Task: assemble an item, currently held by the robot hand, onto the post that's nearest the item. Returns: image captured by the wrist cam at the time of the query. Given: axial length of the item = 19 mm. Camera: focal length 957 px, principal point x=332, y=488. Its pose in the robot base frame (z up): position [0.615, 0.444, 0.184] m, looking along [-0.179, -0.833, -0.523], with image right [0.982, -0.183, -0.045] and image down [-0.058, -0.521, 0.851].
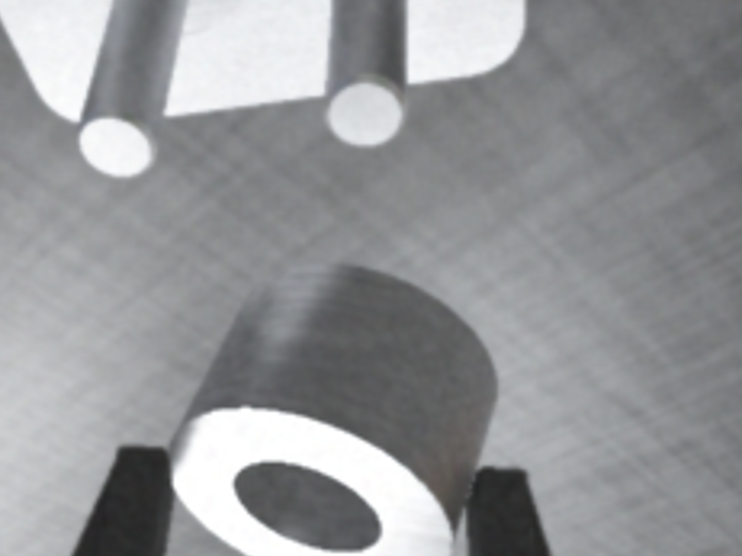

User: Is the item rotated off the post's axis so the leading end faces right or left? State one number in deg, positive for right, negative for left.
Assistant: 16
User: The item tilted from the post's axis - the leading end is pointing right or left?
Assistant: right
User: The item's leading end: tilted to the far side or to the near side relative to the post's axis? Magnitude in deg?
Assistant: far side, 1°
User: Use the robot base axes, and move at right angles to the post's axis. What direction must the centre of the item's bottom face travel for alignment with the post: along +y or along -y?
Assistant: -y
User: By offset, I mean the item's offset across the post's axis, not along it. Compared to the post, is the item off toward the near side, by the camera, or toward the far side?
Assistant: Toward the near side, 2.5 mm.
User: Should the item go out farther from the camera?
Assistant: Yes
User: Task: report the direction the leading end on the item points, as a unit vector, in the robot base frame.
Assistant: [0.27, -0.07, -0.96]
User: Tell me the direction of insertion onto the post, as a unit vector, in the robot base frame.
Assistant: [0.00, 0.00, -1.00]
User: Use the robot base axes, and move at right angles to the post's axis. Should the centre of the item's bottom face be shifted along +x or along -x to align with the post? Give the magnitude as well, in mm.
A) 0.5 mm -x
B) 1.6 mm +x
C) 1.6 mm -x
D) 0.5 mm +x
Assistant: C
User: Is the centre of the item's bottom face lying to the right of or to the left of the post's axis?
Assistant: right
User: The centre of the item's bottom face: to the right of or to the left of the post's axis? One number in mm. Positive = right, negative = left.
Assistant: 1.2
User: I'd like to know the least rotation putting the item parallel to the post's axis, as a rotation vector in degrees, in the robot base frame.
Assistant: [4, 15, 0]
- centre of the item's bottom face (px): x=365, y=366
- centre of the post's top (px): x=364, y=115
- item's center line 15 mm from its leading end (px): x=320, y=474
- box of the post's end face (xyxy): [329, 83, 400, 145]
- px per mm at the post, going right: 7.3
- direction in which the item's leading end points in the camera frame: [0.32, -0.80, 0.52]
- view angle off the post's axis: 37°
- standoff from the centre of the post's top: 45.5 mm
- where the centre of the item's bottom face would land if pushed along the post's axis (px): x=374, y=99
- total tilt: 16°
